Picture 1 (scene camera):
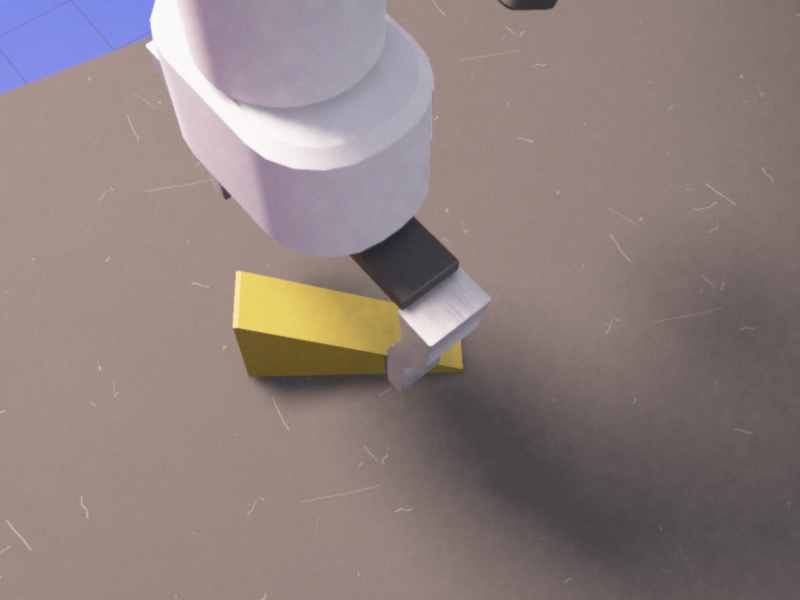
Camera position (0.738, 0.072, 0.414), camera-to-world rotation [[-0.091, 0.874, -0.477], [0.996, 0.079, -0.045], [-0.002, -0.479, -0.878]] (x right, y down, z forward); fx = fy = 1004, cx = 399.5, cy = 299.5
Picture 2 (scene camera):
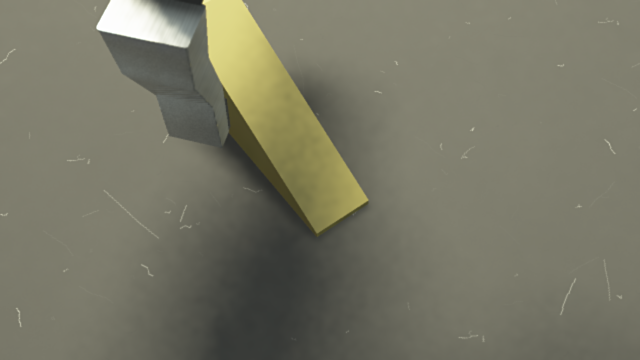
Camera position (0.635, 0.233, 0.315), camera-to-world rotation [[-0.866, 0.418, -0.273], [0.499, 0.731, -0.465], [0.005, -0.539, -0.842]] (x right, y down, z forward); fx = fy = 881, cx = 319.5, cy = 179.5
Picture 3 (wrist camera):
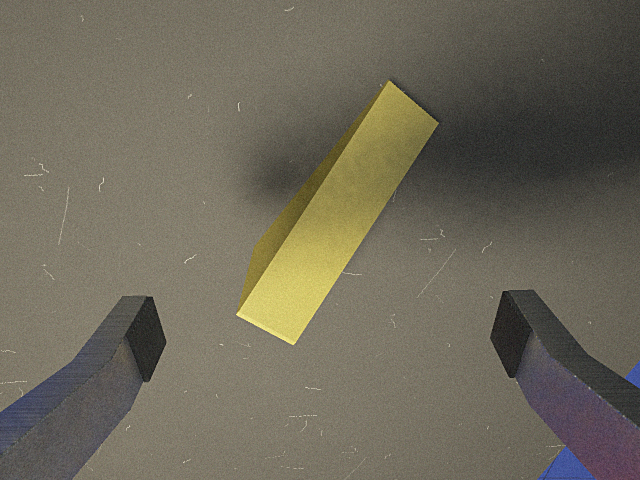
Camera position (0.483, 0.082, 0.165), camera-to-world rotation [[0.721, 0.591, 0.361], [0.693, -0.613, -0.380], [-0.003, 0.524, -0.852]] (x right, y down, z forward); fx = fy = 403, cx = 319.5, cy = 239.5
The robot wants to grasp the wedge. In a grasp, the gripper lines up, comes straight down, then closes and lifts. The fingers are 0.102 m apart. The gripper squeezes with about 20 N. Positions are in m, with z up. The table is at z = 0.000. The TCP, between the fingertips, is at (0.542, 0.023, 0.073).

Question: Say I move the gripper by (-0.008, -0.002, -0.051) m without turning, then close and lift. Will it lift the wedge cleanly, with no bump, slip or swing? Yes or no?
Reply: No
